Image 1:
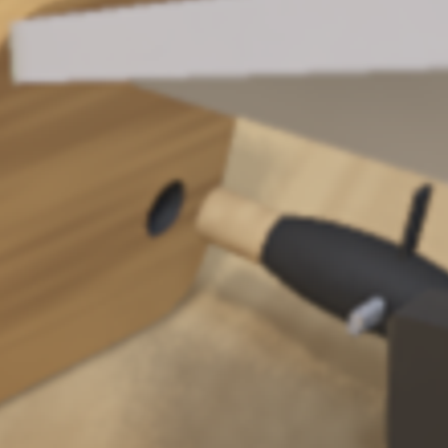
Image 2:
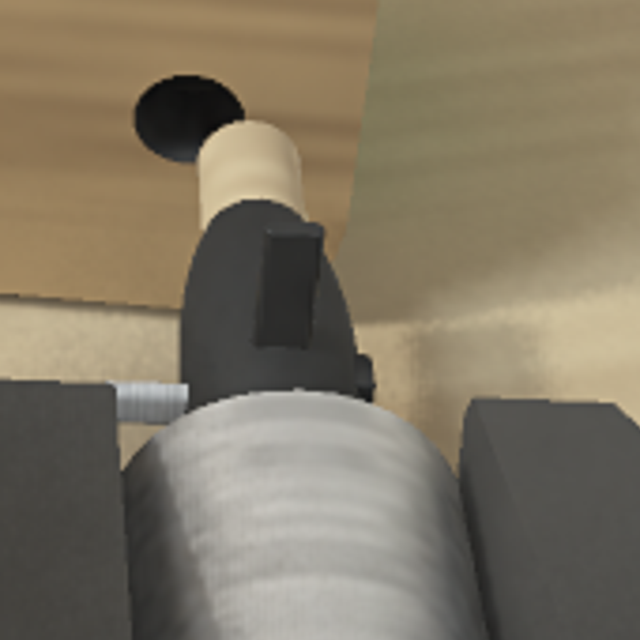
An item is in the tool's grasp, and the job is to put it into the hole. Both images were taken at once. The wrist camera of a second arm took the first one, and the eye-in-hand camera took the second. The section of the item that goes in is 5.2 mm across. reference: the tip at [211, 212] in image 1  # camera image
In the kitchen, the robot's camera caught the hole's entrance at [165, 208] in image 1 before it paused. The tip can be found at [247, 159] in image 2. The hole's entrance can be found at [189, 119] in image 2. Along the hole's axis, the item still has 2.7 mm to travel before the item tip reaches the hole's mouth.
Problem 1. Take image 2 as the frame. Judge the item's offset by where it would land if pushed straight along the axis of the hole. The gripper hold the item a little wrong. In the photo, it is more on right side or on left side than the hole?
Right side

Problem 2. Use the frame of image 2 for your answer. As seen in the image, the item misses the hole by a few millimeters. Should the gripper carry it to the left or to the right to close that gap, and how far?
To the left, 3 mm

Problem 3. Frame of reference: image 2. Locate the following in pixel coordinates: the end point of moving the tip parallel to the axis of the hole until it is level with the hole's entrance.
[248, 126]

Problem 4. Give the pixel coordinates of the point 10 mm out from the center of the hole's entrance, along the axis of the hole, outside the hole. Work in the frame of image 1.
[261, 256]

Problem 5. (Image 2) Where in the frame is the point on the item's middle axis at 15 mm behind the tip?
[268, 364]

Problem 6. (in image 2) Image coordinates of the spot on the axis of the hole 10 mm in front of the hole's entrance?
[183, 246]

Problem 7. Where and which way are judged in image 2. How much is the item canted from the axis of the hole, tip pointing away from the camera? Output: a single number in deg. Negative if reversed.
1

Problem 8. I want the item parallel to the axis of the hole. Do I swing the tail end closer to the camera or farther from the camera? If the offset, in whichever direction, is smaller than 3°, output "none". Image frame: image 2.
none

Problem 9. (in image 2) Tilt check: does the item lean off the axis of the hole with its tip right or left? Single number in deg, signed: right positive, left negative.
-4

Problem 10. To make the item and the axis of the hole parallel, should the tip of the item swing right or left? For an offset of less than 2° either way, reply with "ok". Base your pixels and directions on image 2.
Right

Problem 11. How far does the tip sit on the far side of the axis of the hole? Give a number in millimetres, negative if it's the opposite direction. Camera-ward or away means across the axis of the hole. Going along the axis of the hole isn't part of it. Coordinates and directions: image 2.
0

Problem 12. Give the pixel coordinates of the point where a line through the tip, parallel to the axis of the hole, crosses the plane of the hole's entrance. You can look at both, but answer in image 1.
[185, 200]

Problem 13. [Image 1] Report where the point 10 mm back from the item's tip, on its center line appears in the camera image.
[313, 257]

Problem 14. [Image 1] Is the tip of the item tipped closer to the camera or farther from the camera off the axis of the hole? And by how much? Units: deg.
3° closer

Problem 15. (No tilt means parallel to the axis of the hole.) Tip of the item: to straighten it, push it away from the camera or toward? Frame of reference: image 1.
Away
